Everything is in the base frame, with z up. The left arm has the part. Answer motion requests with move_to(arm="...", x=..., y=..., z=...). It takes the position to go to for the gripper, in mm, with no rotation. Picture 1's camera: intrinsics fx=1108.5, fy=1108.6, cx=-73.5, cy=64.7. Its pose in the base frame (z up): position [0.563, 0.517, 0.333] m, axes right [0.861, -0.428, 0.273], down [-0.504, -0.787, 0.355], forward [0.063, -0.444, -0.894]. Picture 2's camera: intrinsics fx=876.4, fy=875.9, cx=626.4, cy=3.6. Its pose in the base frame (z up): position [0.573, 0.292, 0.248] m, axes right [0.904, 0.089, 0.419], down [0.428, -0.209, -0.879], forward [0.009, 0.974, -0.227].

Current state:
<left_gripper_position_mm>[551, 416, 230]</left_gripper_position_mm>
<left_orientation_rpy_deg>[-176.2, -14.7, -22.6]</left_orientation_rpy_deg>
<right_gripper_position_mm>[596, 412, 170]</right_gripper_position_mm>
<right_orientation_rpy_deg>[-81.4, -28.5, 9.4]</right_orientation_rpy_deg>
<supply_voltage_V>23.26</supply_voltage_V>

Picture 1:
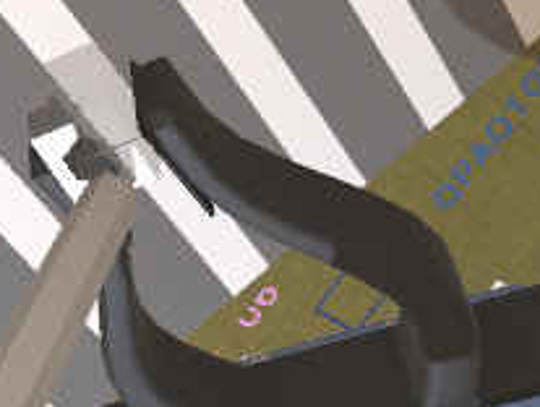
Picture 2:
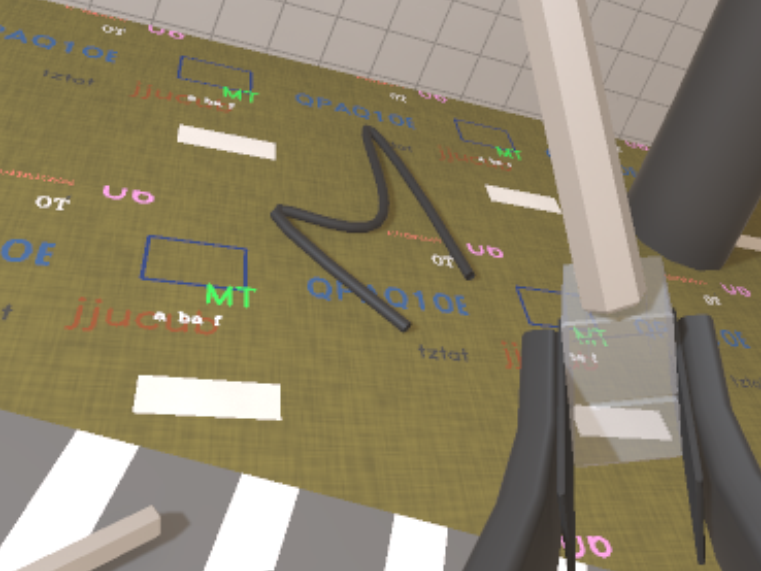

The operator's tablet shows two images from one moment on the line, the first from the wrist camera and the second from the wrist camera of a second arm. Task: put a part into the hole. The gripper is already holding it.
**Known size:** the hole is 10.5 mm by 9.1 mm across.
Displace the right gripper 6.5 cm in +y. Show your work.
Now at [596, 412, 170]
Move by [0, 65, 0]
x: 596 + 0 = 596
y: 412 + 65 = 477
z: 170 + 0 = 170
Answer: move_to(arm="right", x=596, y=477, z=170)
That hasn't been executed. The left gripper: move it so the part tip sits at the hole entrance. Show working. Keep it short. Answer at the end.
Now at [551, 416, 230]
Move by [0, 7, -2]
x: 551 + 0 = 551
y: 416 + 7 = 423
z: 230 - 2 = 228
Answer: move_to(arm="left", x=551, y=423, z=228)
